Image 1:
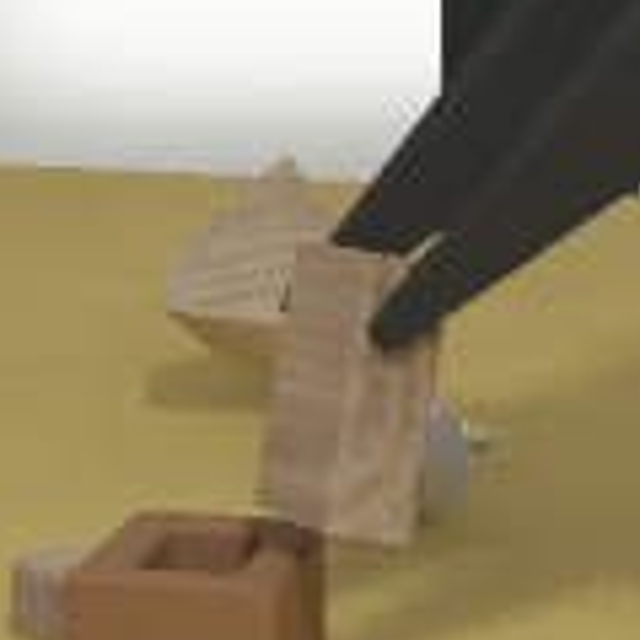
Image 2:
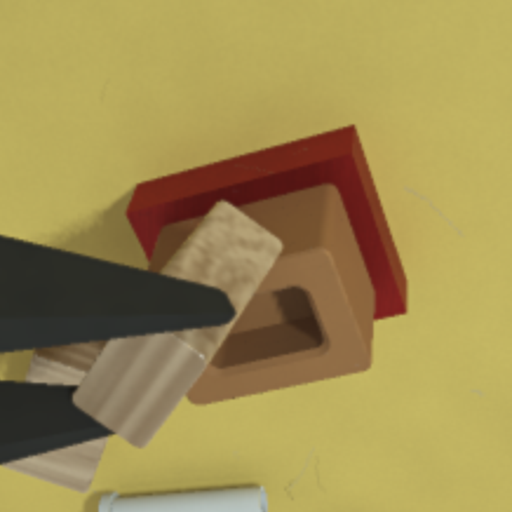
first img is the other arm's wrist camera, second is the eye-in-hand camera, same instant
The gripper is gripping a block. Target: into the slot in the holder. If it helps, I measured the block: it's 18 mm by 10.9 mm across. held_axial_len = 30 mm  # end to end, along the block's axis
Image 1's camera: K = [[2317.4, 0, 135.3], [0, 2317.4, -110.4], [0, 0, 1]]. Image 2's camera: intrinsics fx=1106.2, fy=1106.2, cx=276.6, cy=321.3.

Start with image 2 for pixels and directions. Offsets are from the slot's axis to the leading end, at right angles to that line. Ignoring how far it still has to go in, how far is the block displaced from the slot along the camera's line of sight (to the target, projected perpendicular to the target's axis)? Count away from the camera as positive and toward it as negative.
-13 mm

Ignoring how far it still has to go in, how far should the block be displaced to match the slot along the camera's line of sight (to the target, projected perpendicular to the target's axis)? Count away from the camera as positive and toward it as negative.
+13 mm

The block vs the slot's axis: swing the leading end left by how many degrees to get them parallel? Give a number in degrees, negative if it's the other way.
12

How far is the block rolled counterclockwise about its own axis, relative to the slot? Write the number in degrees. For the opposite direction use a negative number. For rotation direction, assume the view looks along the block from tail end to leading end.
40

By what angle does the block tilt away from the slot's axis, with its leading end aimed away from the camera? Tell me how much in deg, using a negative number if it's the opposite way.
2

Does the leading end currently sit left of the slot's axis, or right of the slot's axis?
left

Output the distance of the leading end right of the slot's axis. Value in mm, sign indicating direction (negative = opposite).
-7

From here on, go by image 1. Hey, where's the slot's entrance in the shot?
(201,547)

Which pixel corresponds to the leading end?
(329,524)

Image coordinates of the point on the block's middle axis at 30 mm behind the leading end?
(374,253)

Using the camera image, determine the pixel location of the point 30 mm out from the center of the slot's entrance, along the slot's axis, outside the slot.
(199,278)

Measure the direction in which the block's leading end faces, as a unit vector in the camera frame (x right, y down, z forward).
[-0.18, 0.97, -0.13]

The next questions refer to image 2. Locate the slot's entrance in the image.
(255,332)

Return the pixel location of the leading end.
(222,265)

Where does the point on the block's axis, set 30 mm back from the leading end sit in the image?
(136,382)

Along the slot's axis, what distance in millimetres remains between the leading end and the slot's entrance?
4 mm

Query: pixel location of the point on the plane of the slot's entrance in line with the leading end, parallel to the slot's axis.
(225,251)

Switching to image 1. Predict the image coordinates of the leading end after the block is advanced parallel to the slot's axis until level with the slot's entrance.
(330,558)

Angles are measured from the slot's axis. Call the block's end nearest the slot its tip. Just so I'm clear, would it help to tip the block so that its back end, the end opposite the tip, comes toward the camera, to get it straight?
Yes

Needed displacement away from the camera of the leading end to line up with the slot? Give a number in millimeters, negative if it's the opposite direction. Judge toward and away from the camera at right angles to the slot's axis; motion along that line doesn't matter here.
4

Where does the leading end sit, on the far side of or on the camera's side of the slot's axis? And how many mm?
camera's side, 4 mm

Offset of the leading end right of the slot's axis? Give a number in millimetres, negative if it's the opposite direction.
14

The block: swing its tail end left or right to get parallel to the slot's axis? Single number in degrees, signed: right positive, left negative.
-10

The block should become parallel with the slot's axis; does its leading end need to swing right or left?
right
